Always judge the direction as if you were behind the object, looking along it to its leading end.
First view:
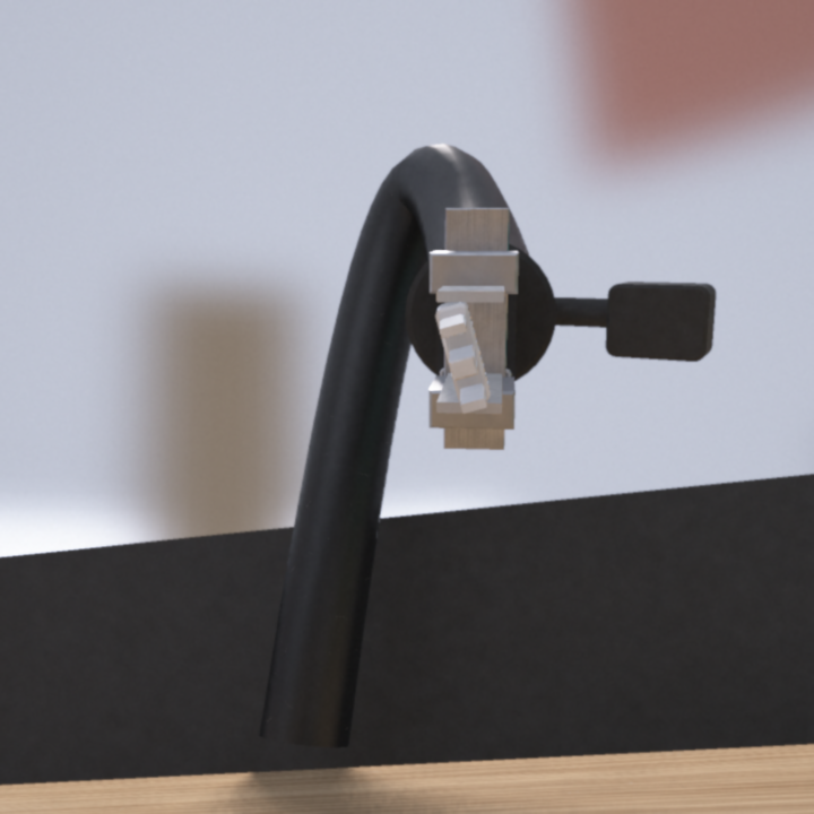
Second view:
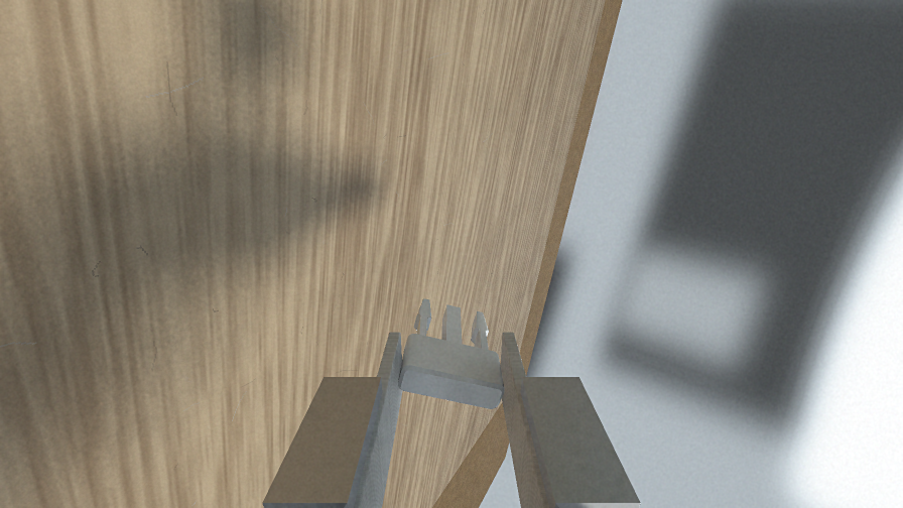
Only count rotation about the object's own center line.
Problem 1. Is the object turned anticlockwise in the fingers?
No
